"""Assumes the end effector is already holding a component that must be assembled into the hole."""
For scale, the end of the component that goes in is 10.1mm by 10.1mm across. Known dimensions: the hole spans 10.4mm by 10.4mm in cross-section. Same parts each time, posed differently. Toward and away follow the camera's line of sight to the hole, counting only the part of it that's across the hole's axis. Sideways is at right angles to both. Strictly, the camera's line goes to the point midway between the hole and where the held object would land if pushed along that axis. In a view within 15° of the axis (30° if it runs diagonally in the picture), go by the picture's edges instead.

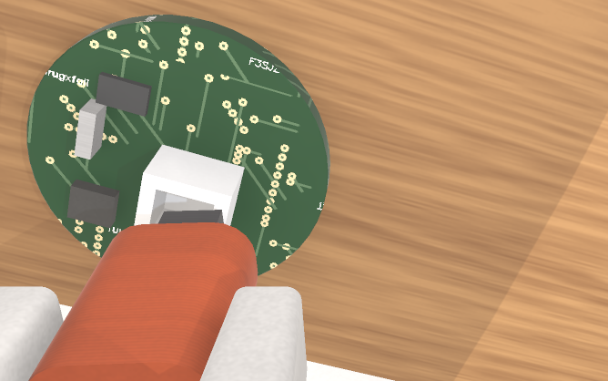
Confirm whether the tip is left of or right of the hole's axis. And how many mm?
3.7 mm right
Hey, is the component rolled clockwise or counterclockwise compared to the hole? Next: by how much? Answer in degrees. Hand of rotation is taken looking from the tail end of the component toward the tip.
18 degrees counterclockwise
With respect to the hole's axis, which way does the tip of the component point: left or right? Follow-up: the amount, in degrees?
2 degrees left
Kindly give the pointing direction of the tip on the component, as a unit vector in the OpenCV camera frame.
[-0.06, -0.46, 0.89]

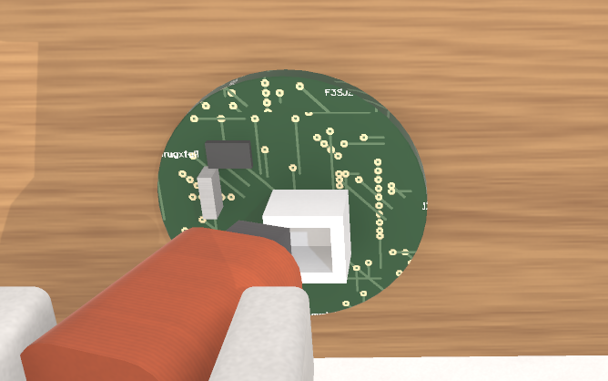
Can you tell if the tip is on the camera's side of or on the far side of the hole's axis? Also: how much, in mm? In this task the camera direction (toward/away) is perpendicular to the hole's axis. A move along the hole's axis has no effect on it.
6.1 mm to the camera's side
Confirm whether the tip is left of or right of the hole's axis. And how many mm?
6.9 mm left
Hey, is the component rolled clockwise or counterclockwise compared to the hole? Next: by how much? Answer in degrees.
0 degrees
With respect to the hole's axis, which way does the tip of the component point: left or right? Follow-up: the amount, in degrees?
17 degrees right
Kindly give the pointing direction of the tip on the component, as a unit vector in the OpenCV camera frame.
[0.30, -0.38, 0.88]

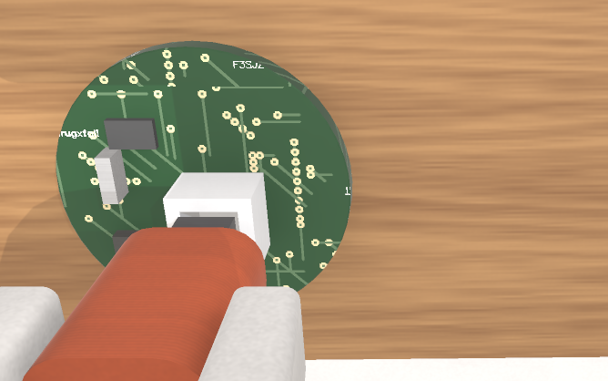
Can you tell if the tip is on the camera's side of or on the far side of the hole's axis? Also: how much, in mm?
0.0 mm
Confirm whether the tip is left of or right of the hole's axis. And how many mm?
0.0 mm
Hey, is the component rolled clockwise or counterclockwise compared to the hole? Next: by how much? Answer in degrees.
0 degrees
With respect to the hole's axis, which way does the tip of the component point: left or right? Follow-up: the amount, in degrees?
0 degrees
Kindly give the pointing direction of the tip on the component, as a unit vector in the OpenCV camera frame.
[0.00, -0.42, 0.91]

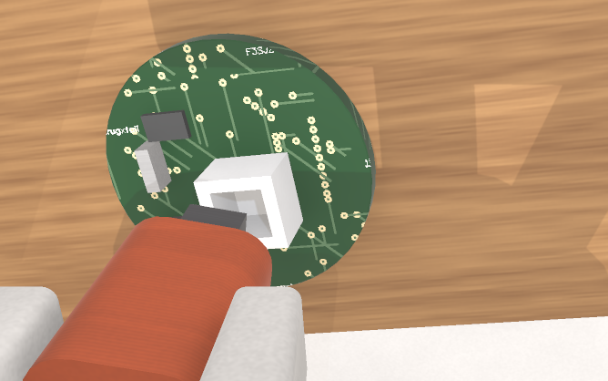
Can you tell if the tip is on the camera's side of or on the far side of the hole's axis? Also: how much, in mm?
2.0 mm to the camera's side
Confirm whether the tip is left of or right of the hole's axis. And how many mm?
1.8 mm left
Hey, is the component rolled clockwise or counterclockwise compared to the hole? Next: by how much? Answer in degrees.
18 degrees clockwise
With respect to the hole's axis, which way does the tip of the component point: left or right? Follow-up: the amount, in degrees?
5 degrees left
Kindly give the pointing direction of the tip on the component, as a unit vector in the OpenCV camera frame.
[0.04, -0.47, 0.88]
